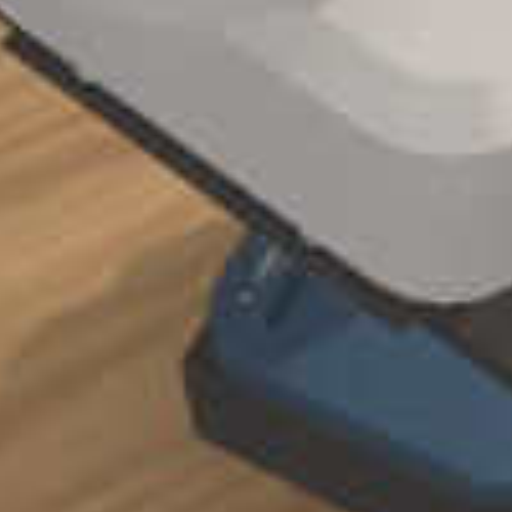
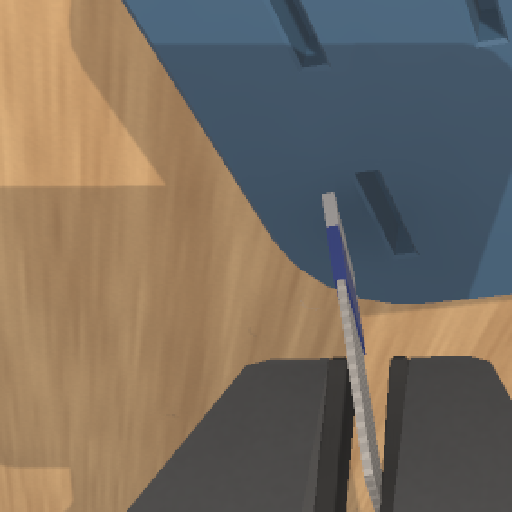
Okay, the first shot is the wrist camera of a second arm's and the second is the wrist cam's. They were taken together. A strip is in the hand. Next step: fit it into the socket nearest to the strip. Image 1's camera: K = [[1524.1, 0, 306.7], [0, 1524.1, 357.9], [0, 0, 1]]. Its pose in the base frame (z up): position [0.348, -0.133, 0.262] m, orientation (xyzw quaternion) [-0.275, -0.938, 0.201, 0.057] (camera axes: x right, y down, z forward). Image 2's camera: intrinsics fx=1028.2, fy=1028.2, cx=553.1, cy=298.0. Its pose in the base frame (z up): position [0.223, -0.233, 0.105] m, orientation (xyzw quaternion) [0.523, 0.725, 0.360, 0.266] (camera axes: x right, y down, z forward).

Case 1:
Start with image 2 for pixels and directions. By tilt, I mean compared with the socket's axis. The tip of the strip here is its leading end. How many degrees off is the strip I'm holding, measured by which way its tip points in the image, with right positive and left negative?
-13°

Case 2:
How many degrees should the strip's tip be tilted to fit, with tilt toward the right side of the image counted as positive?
13°

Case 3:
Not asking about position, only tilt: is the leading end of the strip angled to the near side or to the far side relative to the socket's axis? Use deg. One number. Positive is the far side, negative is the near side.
6

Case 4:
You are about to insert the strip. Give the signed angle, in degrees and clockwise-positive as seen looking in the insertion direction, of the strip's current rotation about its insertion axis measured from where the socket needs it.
+10°

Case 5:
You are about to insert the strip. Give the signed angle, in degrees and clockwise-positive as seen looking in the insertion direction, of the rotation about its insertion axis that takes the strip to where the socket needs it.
-10°

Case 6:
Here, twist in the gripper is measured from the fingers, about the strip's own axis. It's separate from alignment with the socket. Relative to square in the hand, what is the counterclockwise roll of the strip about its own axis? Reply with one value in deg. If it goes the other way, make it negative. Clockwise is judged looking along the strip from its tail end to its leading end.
0

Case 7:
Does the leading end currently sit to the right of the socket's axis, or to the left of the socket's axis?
left

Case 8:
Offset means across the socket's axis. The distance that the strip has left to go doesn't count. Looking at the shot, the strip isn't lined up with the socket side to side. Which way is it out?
Left

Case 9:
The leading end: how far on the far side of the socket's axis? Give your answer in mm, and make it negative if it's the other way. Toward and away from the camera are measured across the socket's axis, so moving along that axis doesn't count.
1.8

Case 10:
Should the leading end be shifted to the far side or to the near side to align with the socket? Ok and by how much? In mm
near side, 1.8 mm
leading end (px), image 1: [263, 280]
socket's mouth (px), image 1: [287, 296]
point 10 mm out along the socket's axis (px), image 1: [286, 266]
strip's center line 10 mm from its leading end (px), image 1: [276, 258]
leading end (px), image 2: [338, 233]
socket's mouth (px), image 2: [386, 217]
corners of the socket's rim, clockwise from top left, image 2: [354, 175], [377, 172], [415, 254], [394, 257]
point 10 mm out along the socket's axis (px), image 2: [373, 307]
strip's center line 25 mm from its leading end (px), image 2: [373, 474]
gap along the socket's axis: 1.3 mm
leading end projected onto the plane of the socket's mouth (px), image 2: [340, 222]
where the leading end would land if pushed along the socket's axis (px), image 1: [264, 284]

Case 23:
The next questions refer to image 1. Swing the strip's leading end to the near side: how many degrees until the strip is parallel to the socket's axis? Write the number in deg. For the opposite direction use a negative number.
8

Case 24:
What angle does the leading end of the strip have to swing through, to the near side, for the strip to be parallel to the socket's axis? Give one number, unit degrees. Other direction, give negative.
8
